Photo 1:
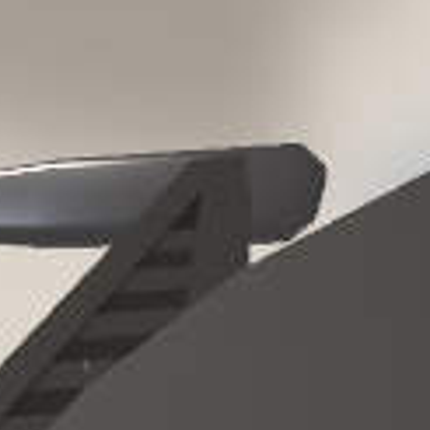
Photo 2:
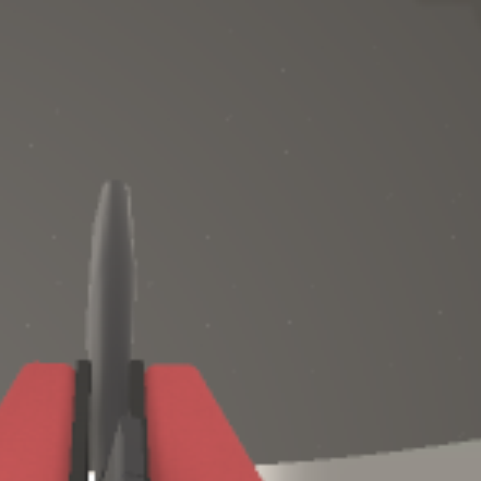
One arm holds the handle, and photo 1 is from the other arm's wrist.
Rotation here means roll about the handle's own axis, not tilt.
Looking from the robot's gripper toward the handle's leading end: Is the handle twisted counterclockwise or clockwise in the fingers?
Clockwise
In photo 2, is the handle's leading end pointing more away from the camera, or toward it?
Away
